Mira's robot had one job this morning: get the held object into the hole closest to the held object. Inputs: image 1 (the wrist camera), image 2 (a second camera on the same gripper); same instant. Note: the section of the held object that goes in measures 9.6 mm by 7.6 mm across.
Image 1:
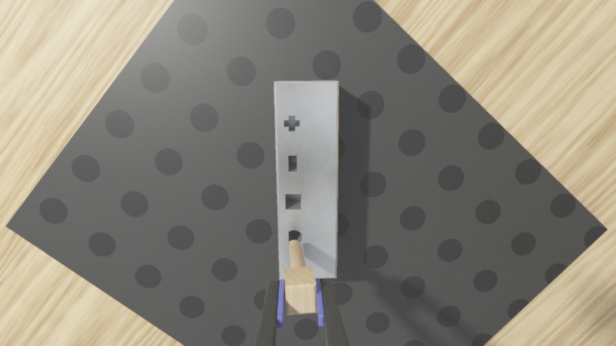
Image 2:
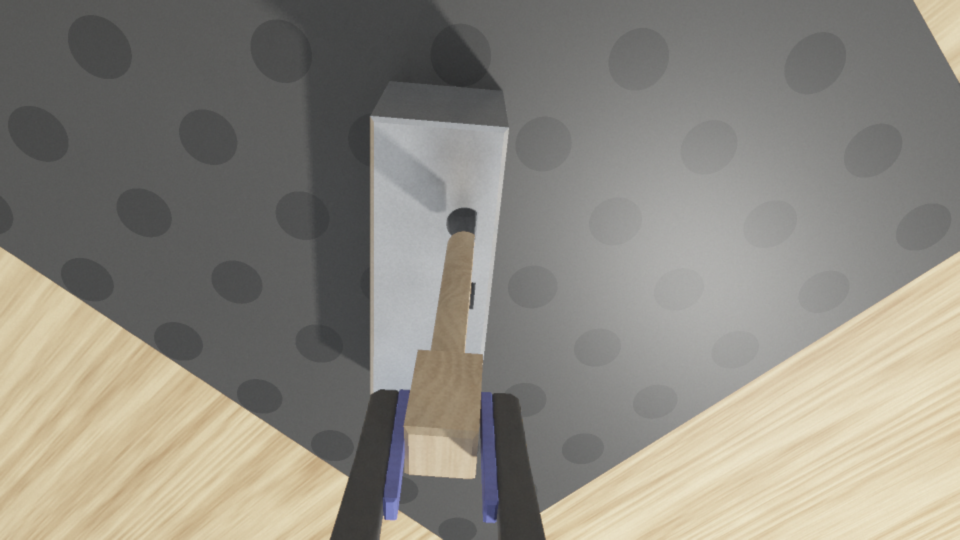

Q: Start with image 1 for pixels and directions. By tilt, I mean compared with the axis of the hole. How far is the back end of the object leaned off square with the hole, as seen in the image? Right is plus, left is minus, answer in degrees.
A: 2°
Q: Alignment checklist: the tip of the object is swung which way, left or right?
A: left
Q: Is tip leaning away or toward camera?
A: away
